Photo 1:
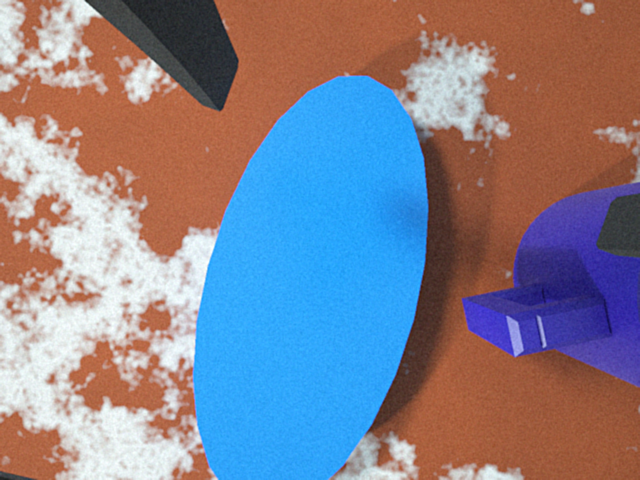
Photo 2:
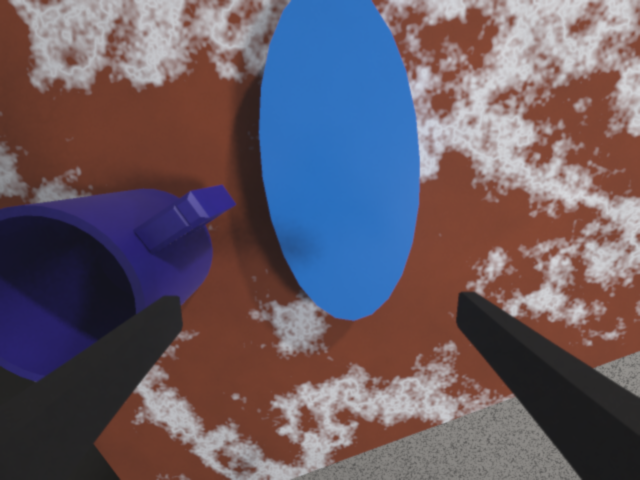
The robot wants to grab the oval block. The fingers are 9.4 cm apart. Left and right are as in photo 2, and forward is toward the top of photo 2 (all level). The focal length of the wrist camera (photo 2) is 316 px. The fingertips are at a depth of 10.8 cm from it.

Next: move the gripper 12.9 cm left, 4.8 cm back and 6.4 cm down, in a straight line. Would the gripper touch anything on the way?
Yes

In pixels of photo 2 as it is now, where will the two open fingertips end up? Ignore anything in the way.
(10, 339) and (175, 337)

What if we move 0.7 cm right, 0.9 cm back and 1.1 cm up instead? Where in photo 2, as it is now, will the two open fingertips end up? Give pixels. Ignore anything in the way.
(191, 353) and (491, 349)

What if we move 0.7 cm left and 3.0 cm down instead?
(193, 280) and (411, 277)
